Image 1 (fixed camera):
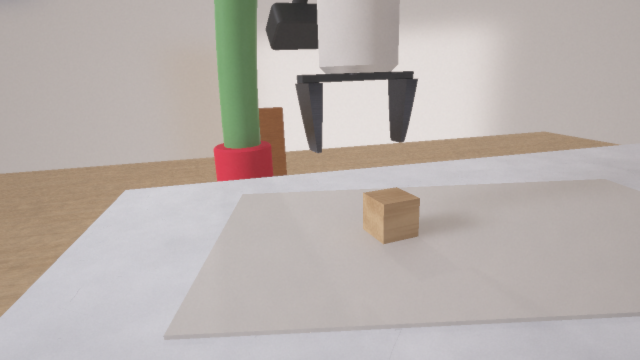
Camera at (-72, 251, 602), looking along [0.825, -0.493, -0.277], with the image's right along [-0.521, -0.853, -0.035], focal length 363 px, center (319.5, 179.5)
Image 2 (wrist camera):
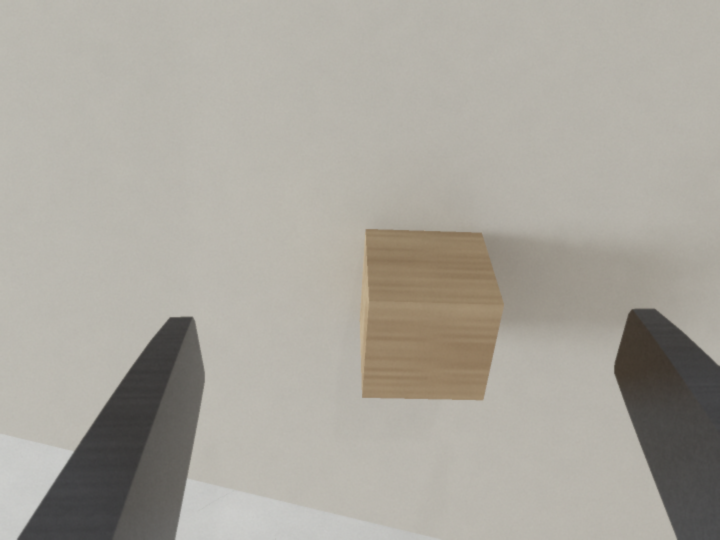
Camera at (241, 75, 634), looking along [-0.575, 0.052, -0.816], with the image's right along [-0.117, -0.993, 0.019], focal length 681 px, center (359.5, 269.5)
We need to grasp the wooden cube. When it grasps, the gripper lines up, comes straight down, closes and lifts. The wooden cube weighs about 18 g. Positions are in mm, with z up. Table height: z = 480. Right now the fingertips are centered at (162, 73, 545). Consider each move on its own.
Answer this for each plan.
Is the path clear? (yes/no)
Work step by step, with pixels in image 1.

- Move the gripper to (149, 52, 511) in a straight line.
Path of the gripper's tip: (358, 146) to (388, 185)
Height above the table: 65 mm to 31 mm
Nothing is in the way.
Answer: yes

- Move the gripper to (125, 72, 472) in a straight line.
Path of the gripper's tip: (358, 146) to (388, 243)
Height above the table: 65 mm to -8 mm
After 74 mm, a finger hits the table at (420, 221).
Answer: no
